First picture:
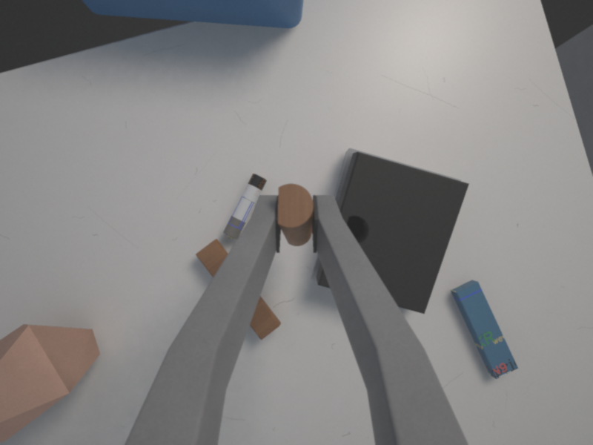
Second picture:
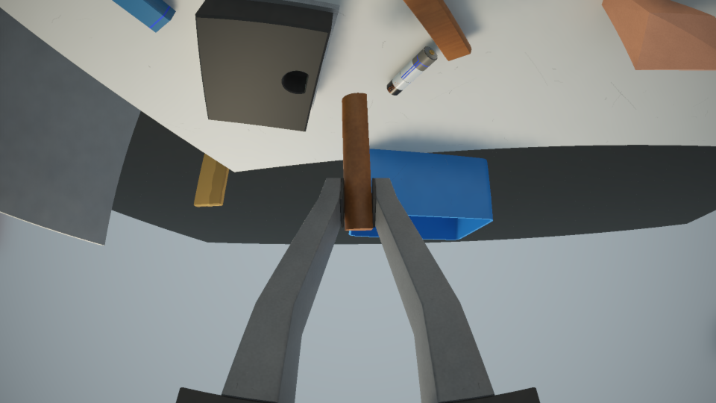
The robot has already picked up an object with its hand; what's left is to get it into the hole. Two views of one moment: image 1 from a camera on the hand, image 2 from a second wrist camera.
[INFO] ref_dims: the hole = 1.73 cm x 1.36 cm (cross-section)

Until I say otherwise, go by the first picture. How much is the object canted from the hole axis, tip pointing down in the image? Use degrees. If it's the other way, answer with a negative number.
17
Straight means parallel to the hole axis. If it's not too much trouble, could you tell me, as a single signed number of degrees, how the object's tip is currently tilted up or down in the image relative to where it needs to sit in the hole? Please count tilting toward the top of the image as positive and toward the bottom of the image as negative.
-17°
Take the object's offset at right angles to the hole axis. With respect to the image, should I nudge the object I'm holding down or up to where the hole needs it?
down
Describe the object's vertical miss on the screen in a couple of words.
Too far up
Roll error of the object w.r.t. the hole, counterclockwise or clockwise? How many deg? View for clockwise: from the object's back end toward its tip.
Counterclockwise, 16 deg
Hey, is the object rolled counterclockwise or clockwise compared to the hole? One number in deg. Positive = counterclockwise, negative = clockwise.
16
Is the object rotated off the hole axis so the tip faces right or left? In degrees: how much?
Right, 2 deg
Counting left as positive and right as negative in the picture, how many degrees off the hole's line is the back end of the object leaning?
2°
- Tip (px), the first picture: (297,231)
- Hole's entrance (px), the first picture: (353,230)
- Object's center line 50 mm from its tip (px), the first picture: (293,214)
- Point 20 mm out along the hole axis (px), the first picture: (359,236)
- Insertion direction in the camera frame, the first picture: [0.00, -0.14, 0.99]
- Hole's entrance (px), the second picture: (297,82)
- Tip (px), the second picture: (357,100)
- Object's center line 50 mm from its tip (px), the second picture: (360,191)
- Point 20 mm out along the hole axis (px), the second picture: (292,107)
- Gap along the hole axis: 13.5 mm
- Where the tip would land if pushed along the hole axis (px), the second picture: (357,83)
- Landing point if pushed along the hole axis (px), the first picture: (297,227)
